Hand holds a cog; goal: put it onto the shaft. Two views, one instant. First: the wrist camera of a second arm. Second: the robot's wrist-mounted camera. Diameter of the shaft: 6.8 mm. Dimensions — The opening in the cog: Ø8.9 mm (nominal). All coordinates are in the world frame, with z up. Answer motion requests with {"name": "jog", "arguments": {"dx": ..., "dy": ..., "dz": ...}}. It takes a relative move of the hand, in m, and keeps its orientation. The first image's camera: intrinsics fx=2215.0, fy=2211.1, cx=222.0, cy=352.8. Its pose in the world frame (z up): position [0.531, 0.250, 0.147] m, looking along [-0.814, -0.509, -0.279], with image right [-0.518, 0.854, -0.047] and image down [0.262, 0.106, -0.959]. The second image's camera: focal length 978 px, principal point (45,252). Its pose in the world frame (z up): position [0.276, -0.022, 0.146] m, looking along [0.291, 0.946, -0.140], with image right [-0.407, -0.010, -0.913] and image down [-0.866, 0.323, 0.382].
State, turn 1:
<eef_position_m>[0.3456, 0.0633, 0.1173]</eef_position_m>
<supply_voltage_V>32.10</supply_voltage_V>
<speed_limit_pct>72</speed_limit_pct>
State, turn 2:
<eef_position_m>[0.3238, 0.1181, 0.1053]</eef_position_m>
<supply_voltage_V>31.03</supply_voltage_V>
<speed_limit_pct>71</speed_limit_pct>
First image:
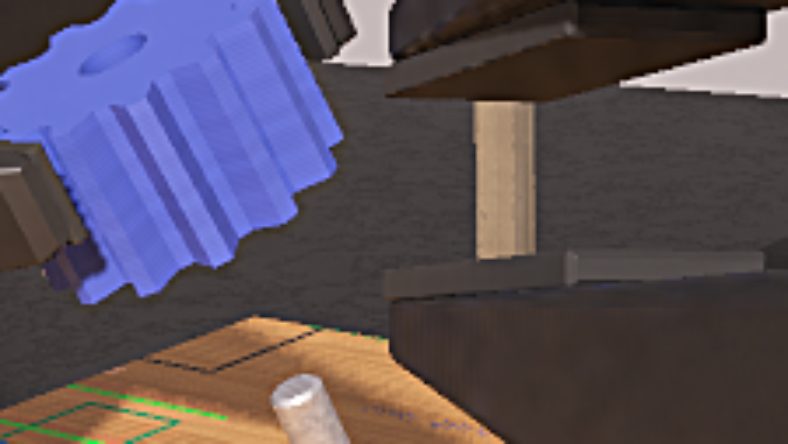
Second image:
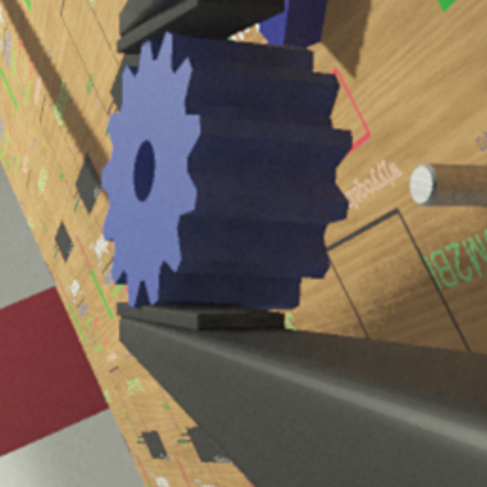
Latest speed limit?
71%
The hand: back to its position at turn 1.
{"name": "jog", "arguments": {"dx": 0.0218, "dy": -0.0548, "dz": 0.0120}}
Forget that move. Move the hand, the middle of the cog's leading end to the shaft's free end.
{"name": "jog", "arguments": {"dx": -0.0071, "dy": 0.0085, "dz": -0.0237}}
